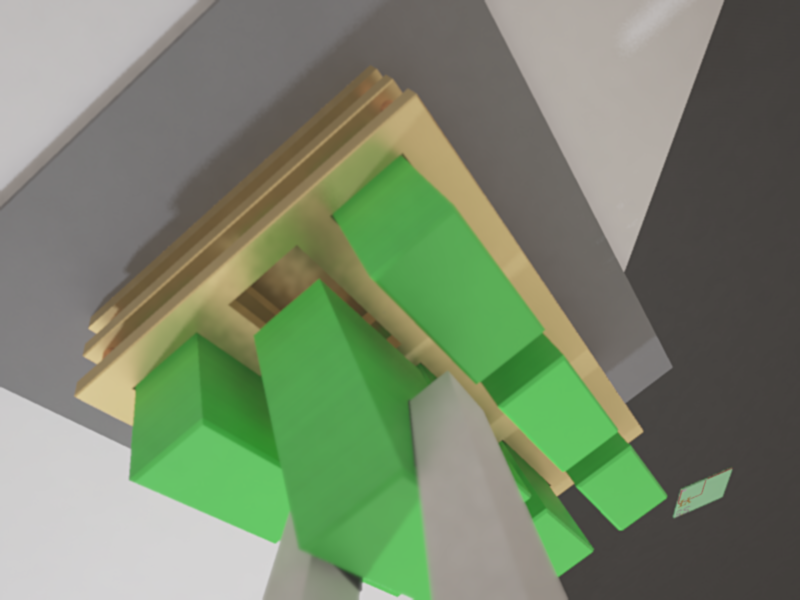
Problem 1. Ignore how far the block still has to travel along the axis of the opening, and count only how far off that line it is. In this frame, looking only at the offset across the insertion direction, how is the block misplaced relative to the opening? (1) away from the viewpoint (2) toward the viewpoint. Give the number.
1

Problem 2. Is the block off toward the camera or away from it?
away

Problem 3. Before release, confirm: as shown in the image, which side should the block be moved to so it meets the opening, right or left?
Left

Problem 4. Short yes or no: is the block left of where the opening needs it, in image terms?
No

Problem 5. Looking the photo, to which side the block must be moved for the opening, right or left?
Left
